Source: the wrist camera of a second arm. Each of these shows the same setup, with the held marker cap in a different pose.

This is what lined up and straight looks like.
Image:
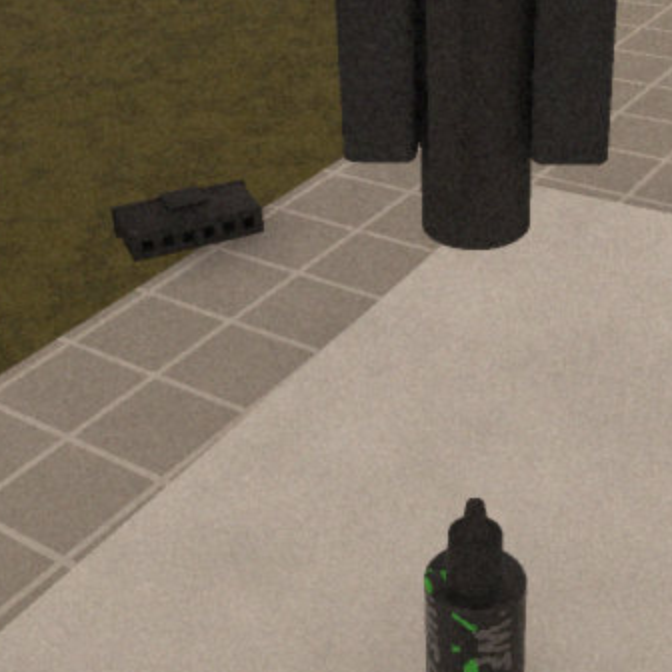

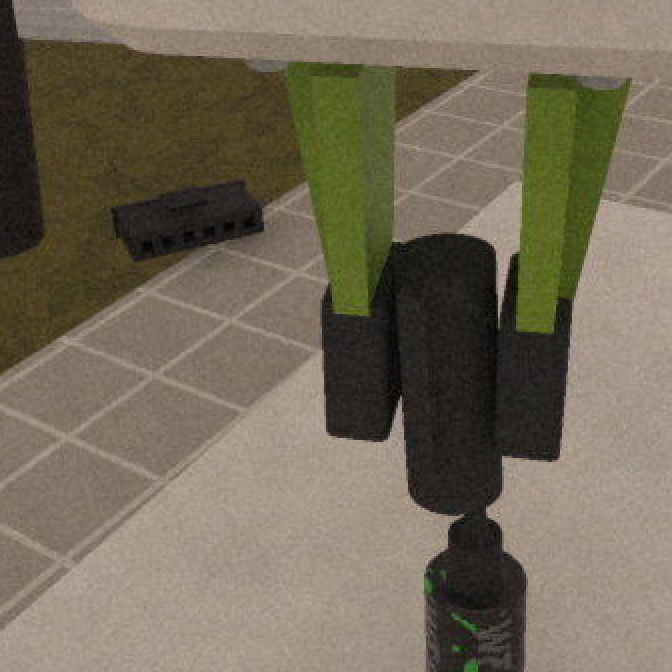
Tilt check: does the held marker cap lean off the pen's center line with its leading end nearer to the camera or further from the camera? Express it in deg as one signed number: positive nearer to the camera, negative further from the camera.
2
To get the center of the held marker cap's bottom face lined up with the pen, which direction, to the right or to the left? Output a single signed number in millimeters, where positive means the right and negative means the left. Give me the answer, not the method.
2.9
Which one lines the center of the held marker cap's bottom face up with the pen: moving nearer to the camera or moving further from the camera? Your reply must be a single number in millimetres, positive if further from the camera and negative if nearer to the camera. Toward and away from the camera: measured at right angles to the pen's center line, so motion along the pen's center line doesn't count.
0.8

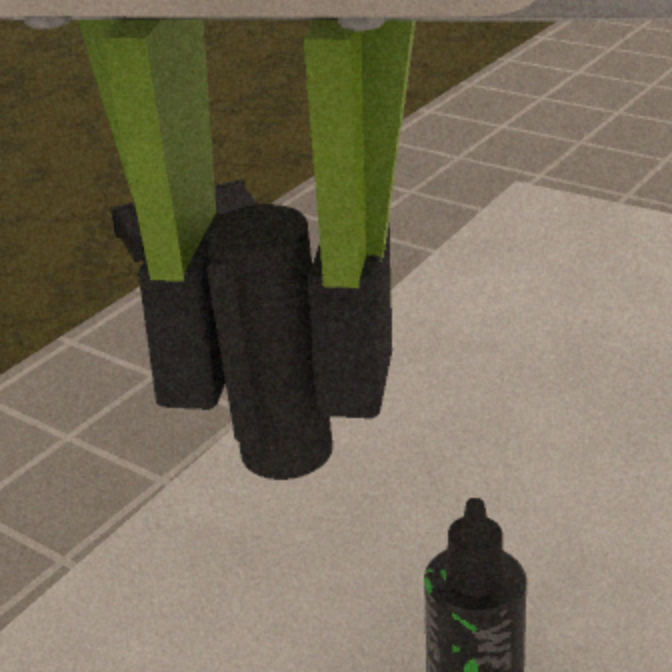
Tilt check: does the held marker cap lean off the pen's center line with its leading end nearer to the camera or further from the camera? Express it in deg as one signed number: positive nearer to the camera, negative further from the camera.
-1
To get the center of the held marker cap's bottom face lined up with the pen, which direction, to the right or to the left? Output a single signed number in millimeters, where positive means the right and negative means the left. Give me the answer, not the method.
27.1
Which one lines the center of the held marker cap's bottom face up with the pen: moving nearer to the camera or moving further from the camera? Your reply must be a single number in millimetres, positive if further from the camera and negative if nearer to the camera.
-4.6

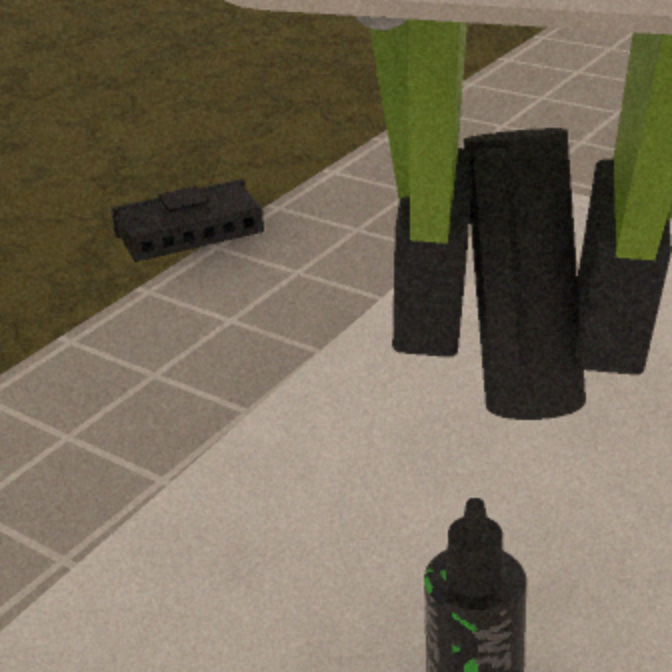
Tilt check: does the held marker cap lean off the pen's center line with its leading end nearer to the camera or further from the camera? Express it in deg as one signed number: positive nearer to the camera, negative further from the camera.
19
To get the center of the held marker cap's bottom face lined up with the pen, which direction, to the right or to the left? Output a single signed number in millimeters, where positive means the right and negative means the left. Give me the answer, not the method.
-8.2
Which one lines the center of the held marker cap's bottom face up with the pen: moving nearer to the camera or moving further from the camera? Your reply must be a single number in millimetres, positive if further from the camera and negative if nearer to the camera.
0.4

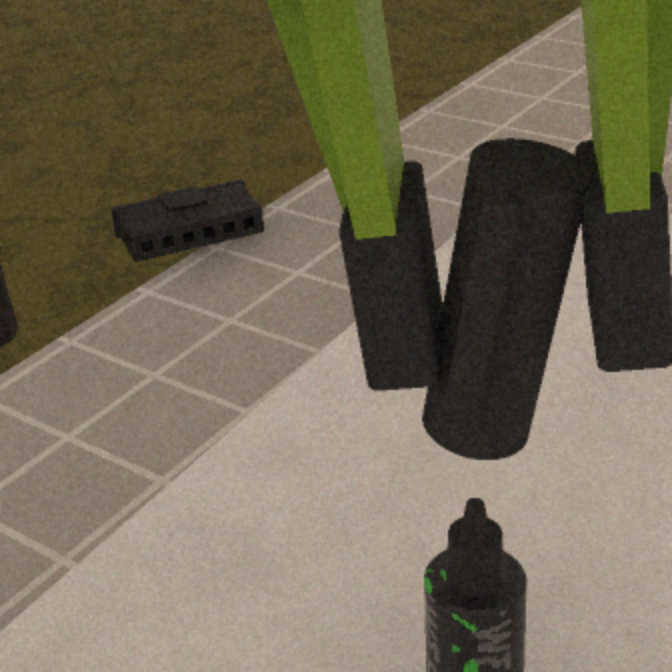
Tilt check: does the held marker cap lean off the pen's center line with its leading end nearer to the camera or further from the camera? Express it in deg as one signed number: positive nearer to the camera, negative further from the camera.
-1
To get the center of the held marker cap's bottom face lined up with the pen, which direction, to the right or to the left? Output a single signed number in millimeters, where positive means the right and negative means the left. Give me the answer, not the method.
0.1
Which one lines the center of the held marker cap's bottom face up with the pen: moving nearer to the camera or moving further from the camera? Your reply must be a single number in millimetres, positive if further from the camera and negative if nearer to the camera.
13.1

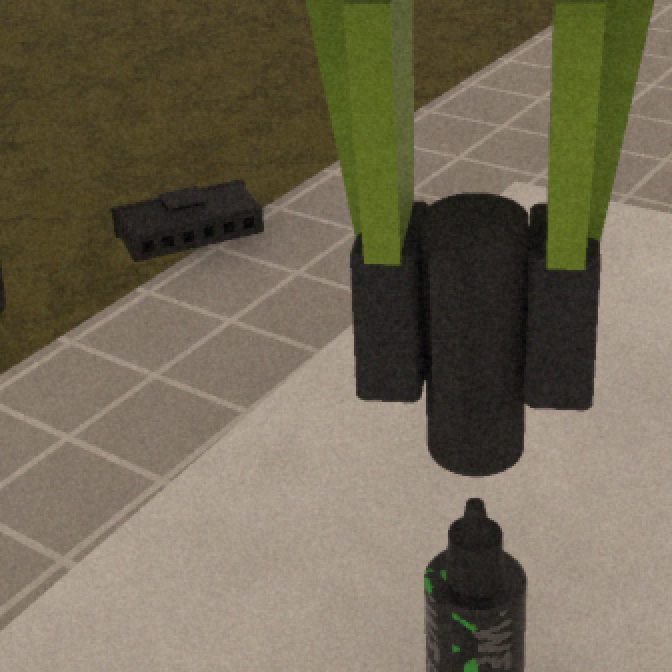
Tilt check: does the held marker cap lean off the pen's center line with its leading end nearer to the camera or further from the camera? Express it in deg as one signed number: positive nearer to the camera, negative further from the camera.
-3
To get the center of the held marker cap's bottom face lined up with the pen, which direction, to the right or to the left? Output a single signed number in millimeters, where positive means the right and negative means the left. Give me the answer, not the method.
0.0
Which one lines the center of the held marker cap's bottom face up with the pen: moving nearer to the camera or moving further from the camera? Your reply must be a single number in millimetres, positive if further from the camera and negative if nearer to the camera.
-0.5

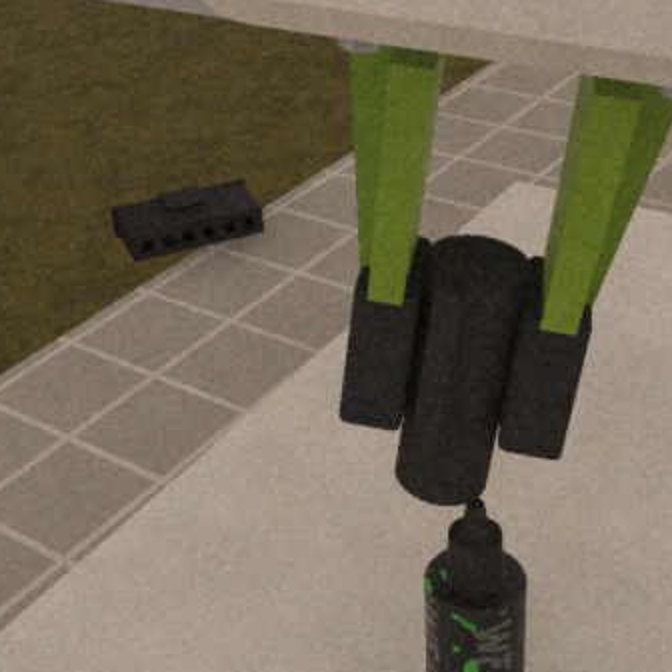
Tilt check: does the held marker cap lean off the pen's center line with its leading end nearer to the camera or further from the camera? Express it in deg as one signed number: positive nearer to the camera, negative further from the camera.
0
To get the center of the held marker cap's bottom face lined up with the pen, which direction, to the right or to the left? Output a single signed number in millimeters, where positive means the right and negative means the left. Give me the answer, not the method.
5.1
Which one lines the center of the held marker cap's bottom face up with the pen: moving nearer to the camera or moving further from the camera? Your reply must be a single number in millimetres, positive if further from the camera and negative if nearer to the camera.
-3.7

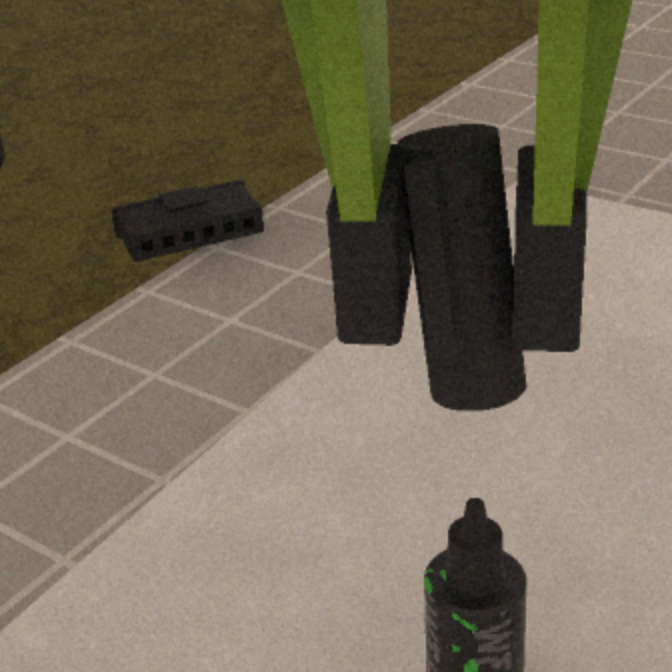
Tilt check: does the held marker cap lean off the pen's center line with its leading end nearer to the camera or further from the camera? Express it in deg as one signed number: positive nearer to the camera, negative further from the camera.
10
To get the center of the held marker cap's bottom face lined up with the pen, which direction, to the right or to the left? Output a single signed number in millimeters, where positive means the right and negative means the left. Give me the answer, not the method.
-0.4
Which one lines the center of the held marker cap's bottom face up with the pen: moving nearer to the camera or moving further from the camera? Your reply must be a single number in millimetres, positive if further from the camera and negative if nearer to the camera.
-4.7
